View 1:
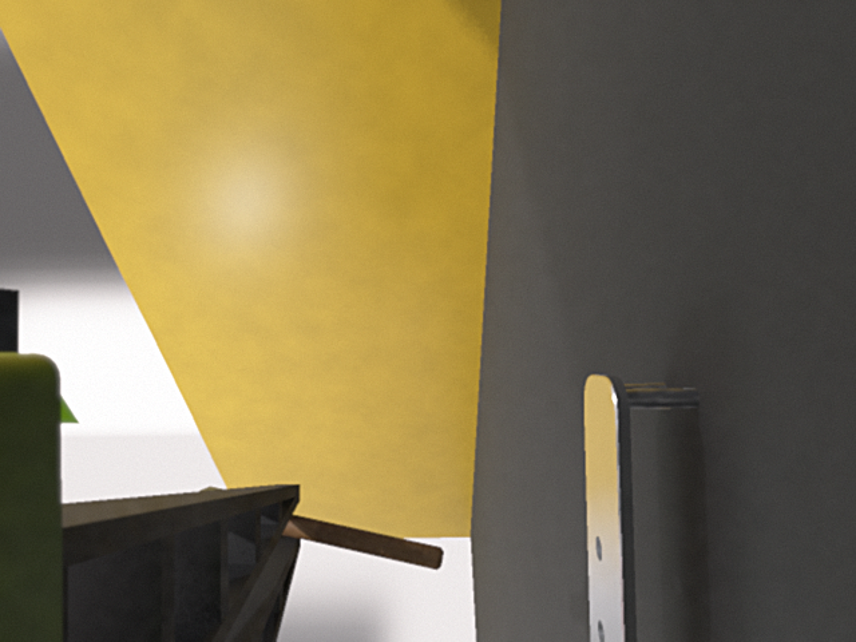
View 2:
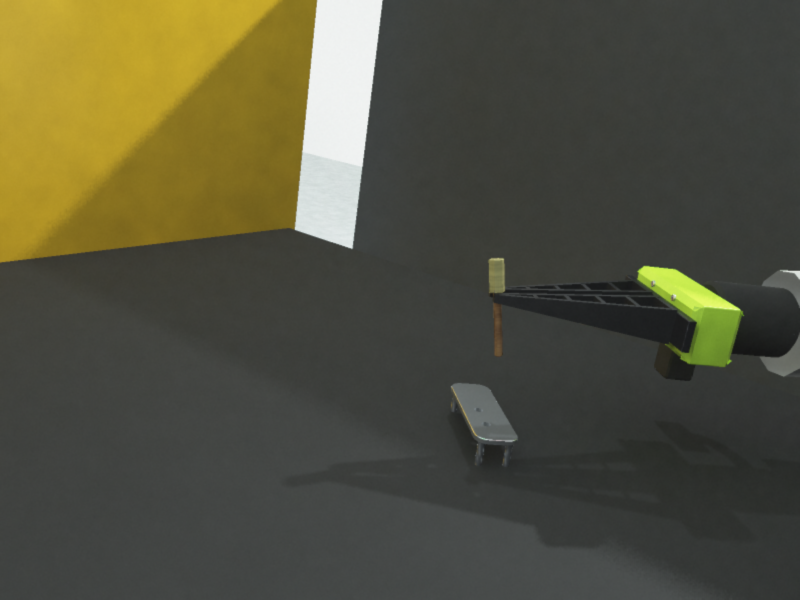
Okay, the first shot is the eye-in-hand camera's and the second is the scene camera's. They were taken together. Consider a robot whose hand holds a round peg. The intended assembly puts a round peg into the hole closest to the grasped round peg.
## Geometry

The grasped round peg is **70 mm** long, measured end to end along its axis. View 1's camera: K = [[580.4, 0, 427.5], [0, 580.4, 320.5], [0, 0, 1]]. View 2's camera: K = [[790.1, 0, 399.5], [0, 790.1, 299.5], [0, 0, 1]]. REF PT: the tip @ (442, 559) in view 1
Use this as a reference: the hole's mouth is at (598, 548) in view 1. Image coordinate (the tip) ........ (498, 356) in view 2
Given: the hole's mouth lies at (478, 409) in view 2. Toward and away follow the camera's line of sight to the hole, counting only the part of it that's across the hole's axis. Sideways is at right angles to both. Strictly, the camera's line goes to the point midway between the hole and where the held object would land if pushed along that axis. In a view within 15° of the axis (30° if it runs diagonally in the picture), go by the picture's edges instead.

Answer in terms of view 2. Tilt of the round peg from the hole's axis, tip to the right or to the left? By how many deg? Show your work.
Tip at (498, 356)
50 mm back along its center line: (497, 287)
If it were straight, that would be at (511, 289)
The difference has a component of 14.3 px to the left
At about 1.44 px/mm, that's 14.3 / 1.44 = 9.9 mm
Its rear end leans asin(9.9 / 50) = 11° that way, so its tip points to the right
Final answer: 11° right
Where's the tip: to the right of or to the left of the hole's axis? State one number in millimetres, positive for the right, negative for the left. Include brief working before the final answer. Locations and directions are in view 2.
Tip at (498, 356), hole at (478, 409)
Gap along the axis ≈ 42.8 mm
Pushed straight in, it lands at (488, 410)
Its miss has a component of 10.1 px to the right
Scale that way ≈ 1.38 px/mm
Offset = 10.1 / 1.38 = 7.3 mm
Final answer: 7.3
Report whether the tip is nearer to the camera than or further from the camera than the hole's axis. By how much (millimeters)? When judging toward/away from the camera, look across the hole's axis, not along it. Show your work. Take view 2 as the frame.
View 2: tip at (498, 356), hole at (478, 409)
View 1: tip at (442, 559), hole at (598, 548)
Let g be the gap along the axis, d the offset away from view 2's camera, and s the offset to the right in view 2
s ≈ 7.3 mm
In view 2 it looks 40.1 mm out along the axis: 0.91 g + 0.41 d = 40.1
In view 1 it looks 2.3 mm across the axis (down is positive): -0.8 d + 0.6 s = 2.3
Solving: g = 42.9 mm, d = 2.6 mm
Final answer: 2.6 mm further
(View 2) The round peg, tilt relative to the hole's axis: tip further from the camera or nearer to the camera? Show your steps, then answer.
If it were straight, the round peg would be seen about 70° from end-on
It's seen about 77° from end-on
Its rear end leans 77 - 70 = 7° further from the camera, so its tip points nearer to the camera
Final answer: Nearer
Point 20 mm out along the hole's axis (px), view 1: (525, 549)
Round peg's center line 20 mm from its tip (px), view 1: (369, 542)
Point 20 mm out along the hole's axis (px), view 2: (483, 384)
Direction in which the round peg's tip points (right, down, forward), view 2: [0.04, 0.99, 0.16]
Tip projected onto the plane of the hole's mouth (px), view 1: (607, 557)
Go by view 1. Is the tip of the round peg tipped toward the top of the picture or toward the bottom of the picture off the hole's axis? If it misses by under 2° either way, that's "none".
Down
